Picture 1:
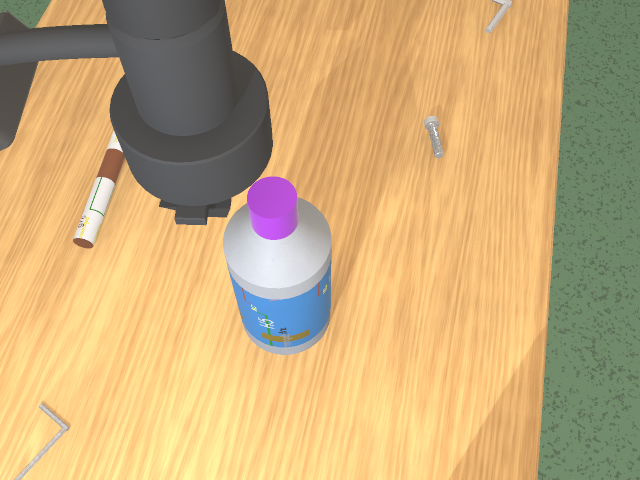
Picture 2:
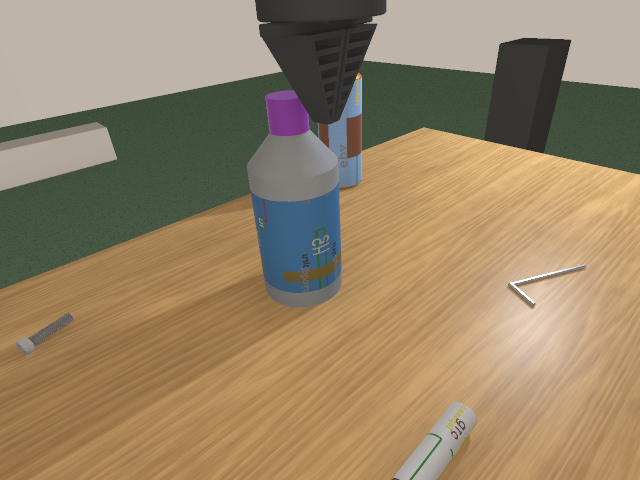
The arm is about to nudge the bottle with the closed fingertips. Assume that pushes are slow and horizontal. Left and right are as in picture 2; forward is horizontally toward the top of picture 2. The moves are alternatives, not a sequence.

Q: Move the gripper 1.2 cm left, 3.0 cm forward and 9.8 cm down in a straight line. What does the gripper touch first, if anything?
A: The bottle

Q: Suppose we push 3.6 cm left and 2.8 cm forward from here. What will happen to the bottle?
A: It starts to tip over.

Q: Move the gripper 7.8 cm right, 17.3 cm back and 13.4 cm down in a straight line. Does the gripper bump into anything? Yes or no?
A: No

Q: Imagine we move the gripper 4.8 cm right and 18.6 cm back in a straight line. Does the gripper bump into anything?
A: No
